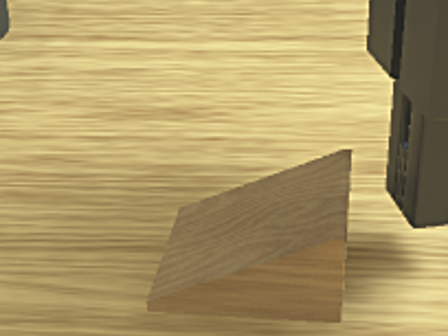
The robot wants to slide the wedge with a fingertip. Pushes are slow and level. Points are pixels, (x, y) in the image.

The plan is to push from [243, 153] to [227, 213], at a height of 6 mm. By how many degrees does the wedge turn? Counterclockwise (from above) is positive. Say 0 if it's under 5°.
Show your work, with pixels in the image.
In the image, it goes mostly down.
The center of mass is at [277, 240]. Projected to the push's height, it's at [277, 246].
The push's line passes left of the center of mass.
Pushing down, left of the center of mass, turns it counterclockwise.
Answer: 22
